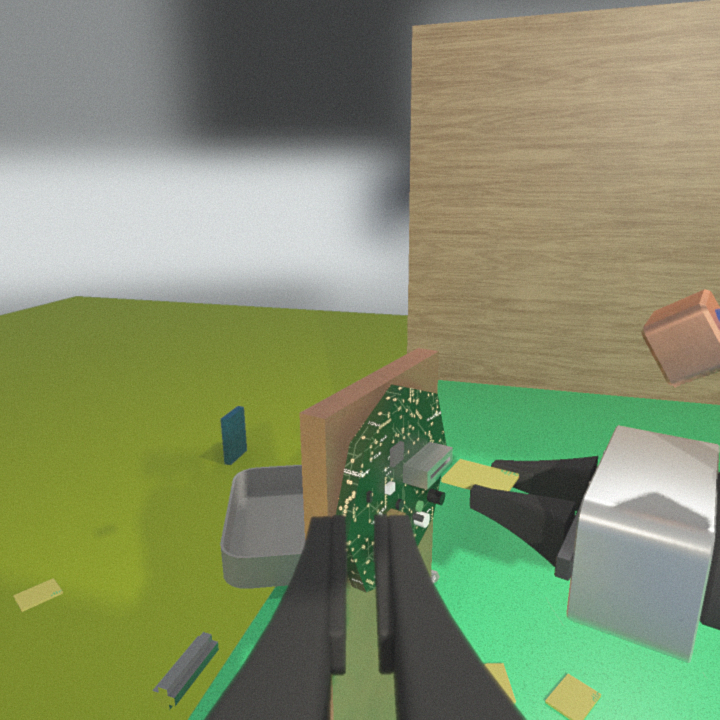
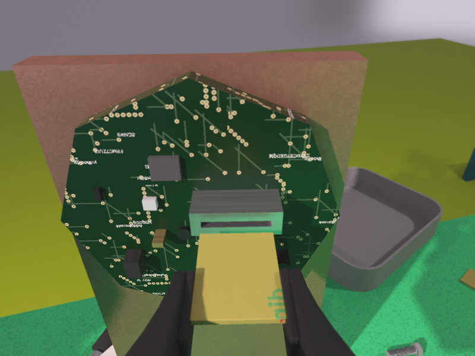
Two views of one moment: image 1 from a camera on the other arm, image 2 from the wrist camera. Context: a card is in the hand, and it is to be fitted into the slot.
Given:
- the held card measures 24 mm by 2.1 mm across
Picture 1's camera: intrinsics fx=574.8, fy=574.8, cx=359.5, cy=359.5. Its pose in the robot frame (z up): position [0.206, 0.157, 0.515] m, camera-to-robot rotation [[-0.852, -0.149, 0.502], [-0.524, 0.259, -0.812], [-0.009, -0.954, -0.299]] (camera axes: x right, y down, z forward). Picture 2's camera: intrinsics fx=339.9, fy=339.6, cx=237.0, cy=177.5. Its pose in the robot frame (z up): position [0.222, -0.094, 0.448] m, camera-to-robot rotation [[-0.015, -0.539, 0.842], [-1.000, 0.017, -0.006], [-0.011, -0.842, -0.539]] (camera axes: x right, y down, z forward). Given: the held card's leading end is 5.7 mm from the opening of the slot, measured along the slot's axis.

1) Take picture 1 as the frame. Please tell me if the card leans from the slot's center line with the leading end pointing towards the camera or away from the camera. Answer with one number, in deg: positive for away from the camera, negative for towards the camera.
-0.1
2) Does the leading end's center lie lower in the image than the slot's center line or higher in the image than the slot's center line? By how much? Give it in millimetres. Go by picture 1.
higher, 0.2 mm
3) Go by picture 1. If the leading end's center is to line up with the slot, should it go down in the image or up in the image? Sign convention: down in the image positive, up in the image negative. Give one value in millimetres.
0.2
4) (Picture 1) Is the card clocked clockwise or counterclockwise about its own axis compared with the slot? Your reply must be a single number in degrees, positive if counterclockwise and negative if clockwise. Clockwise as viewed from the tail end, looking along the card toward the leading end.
0.0
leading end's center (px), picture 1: (450, 470)
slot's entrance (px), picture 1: (440, 467)
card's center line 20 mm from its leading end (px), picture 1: (488, 479)
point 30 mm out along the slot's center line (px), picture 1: (496, 482)
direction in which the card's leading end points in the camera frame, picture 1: [-0.85, -0.15, 0.50]
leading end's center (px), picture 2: (236, 235)
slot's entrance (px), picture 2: (236, 224)
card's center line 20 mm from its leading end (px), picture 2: (237, 283)
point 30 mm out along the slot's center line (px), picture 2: (237, 296)
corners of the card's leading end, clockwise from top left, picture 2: (199, 233), (273, 232), (272, 236), (200, 238)
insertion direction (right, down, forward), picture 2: [-0.01, -0.54, 0.84]
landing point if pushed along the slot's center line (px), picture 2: (236, 223)
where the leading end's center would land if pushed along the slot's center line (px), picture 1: (440, 467)
